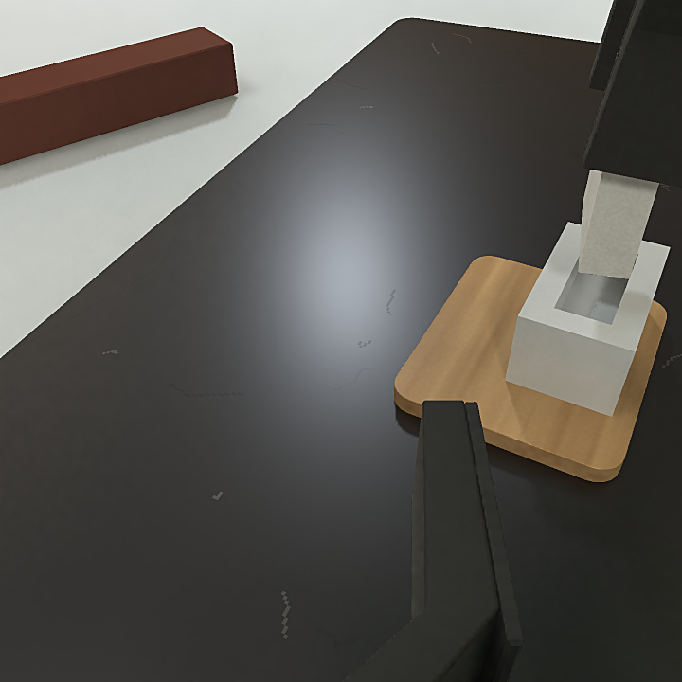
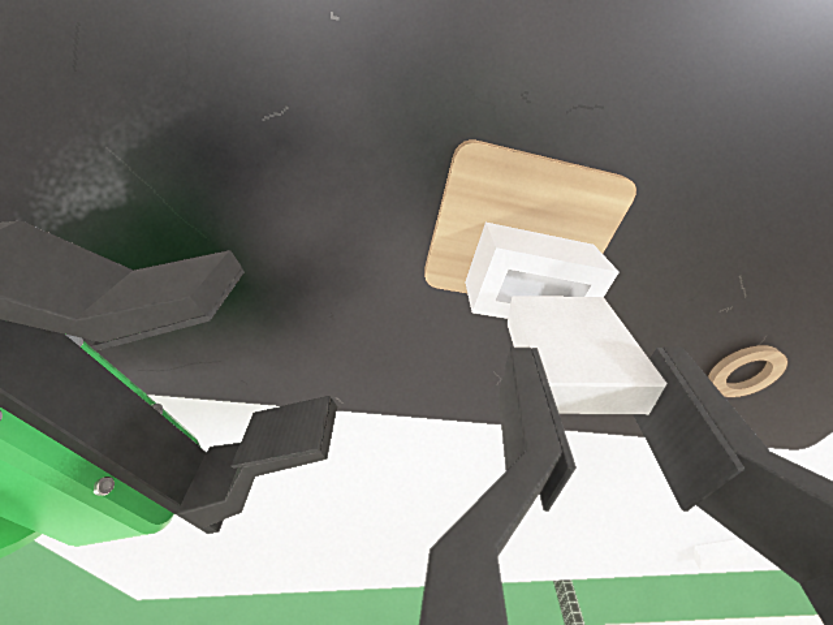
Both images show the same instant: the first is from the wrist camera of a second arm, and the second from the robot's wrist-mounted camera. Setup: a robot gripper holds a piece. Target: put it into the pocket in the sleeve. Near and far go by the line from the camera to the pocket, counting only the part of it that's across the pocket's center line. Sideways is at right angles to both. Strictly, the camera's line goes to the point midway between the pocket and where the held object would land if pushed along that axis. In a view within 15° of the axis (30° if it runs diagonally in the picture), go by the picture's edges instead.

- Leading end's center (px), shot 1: (604,239)
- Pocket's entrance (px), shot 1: (598,279)
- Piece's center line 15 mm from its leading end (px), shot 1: (619,180)
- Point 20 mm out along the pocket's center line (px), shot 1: (619,205)
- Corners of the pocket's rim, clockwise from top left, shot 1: (586,240), (638,253), (611,324), (553,307)
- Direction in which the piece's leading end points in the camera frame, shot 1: [0.04, 0.72, 0.70]
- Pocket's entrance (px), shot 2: (542,293)
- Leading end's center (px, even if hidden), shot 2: (553,309)
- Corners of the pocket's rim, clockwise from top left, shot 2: (508,269), (591,284), (574,314), (495,301)
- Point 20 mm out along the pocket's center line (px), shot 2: (562,330)
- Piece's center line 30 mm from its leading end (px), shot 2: (588,380)
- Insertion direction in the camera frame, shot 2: [-0.02, -0.60, 0.80]
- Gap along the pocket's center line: 11.2 mm
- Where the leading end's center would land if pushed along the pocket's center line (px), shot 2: (542,290)
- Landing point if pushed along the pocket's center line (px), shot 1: (592,279)
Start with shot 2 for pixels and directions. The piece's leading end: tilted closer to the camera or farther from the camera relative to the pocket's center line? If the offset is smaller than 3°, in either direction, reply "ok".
ok
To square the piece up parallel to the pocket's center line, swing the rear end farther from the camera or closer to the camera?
Farther
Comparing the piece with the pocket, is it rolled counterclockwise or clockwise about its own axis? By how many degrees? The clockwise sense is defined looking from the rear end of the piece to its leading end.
Counterclockwise, 12°
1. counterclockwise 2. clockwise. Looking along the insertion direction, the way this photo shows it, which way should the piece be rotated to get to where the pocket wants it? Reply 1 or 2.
2
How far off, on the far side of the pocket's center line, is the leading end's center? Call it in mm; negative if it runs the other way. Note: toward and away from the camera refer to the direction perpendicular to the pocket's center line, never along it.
-1.2
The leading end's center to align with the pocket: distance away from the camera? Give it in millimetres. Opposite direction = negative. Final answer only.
1.2
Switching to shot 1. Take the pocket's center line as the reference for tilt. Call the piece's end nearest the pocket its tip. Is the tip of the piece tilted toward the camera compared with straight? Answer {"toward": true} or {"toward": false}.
{"toward": false}
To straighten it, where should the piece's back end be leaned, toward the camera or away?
It should be leaned away from the camera.
